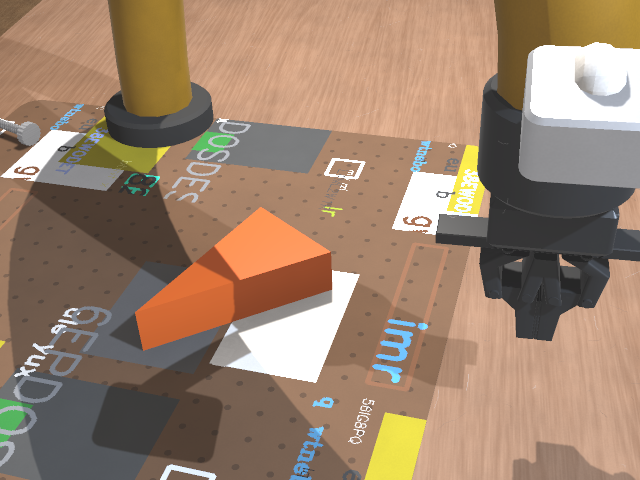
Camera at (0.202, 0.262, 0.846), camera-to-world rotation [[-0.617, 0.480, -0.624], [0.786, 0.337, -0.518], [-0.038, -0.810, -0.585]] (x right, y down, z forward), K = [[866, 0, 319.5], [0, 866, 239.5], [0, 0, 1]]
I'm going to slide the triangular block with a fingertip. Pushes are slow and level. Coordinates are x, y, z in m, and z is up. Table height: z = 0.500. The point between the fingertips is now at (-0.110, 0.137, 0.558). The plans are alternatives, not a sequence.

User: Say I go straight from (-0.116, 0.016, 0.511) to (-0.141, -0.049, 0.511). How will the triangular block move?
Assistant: It slides, and turns counterclockwise by about 50° (seen from above).

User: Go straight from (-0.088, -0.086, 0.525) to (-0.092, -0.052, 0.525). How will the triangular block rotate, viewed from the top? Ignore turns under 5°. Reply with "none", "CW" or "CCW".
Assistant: CCW

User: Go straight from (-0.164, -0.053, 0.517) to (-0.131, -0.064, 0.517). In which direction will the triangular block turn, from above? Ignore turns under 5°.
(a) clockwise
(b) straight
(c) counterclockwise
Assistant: c

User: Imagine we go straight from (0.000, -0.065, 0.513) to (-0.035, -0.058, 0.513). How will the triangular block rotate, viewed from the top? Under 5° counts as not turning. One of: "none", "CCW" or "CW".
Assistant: none

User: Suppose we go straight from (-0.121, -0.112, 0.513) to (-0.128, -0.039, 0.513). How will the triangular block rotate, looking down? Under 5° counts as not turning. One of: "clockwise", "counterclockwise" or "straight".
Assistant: clockwise

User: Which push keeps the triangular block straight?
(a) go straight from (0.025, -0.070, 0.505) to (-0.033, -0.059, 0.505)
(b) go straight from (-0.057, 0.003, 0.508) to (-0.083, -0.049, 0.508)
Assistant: (a)

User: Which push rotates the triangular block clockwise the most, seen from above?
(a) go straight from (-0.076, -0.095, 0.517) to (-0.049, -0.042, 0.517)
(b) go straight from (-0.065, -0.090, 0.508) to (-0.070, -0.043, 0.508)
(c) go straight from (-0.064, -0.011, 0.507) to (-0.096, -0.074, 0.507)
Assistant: (c)
